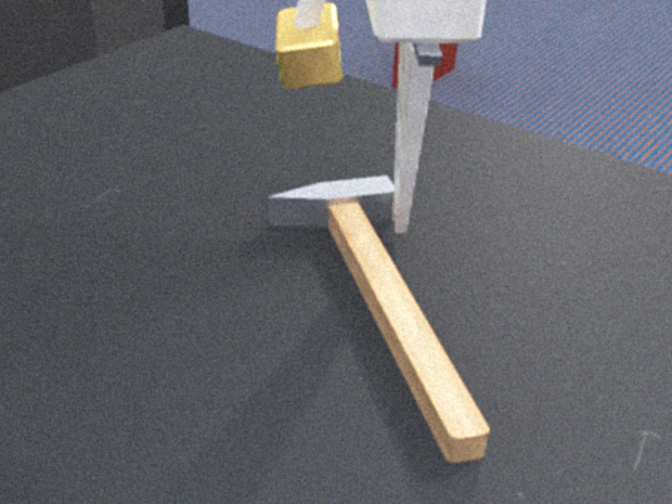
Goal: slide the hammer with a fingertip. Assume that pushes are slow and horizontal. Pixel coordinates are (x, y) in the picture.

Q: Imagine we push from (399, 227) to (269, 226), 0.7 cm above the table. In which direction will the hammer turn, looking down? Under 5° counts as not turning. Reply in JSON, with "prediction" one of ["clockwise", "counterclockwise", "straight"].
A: {"prediction": "clockwise"}
